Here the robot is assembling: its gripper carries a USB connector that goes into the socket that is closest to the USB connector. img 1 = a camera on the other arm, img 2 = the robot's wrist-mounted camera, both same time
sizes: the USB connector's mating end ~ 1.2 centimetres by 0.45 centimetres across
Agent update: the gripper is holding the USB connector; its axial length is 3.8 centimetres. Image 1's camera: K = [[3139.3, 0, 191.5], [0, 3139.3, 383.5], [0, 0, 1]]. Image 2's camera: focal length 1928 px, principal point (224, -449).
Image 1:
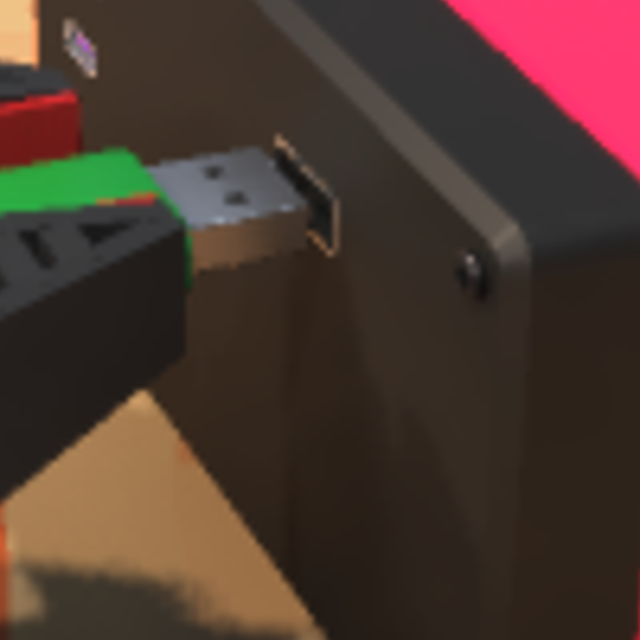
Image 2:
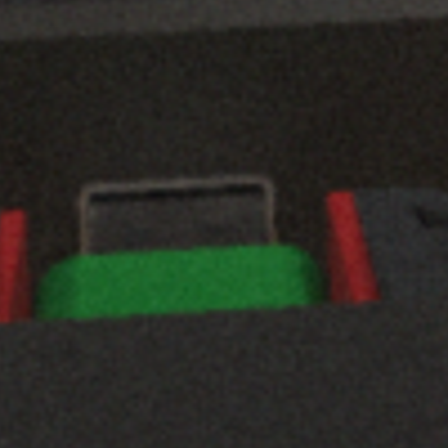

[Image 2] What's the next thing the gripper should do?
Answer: It's lined up and straight, so guide it straight in.
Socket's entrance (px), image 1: (304, 195)
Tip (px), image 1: (284, 197)
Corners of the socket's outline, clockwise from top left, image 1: (277, 139), (334, 202), (332, 253), (276, 189)
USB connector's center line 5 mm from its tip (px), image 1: (231, 207)
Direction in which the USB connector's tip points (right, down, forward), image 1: [0.93, -0.19, 0.31]
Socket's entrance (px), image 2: (177, 222)
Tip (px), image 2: (177, 230)
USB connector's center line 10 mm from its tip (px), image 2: (180, 293)
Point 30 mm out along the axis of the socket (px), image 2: (188, 442)
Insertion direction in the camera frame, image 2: [-0.04, -0.05, 1.00]
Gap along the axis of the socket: 0.0020 m
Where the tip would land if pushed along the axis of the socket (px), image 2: (177, 218)
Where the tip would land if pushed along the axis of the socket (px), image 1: (304, 193)
